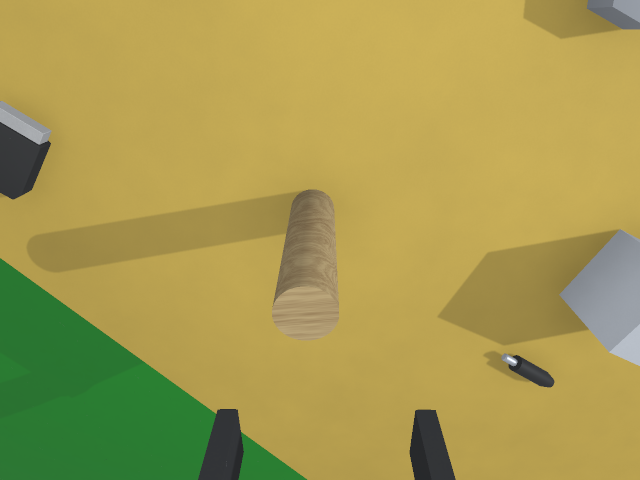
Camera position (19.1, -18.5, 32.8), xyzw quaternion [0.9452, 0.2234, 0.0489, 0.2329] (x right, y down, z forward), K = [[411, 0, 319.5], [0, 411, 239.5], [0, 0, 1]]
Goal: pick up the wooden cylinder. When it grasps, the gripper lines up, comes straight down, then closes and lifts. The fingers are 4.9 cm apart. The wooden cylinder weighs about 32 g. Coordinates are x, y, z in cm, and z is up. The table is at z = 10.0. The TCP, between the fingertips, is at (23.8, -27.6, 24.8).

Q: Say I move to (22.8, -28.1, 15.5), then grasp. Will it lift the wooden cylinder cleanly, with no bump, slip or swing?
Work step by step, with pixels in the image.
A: Open fingertips: (254, 263) and (354, 262)
Their height above the table: 5.5 cm
Way in: clear.
The fingers overlap it by 4.6 cm from their tips.
Width at the pads: 2.5 cm
Once gripped, the pads press on it head-on.
Weight: about 32 g
Center of mass: (309, 250), 0.6 cm horizontally from the middle of where it's gripped
The pads can hold that.
Answer: Yes.
